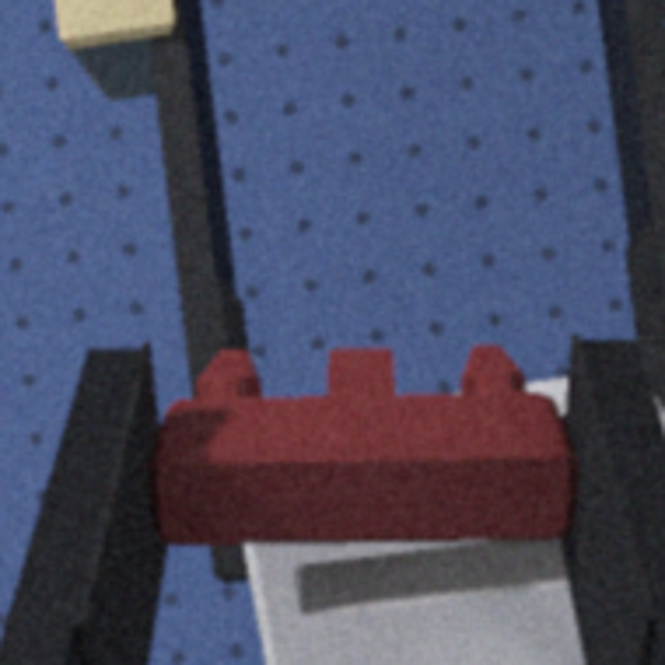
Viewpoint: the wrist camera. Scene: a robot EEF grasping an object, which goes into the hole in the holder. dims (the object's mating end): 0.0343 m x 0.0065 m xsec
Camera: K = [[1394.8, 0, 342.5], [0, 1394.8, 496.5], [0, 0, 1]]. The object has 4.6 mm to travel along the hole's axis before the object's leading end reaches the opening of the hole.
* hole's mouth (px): x=439, y=574
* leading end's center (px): x=360, y=375
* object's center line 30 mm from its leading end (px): x=362, y=490
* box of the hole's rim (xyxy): [291, 530, 586, 617]
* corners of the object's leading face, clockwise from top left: x=218, y=349, x=502, y=344, x=501, y=401, x=221, y=406
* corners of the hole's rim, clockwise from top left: x=291, y=565, x=582, y=530, x=586, y=582, x=300, y=617
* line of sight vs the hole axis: 28.4°
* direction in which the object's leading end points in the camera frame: [0.01, -0.42, 0.91]
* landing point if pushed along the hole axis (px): x=360, y=361
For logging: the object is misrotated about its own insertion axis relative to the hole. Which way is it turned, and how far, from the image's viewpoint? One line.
clockwise 6.9 degrees
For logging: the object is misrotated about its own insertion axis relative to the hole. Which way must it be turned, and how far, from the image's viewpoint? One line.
counterclockwise 6.9 degrees
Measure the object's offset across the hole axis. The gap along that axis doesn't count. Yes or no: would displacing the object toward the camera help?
No
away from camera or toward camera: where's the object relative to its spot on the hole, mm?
toward camera, 27.8 mm
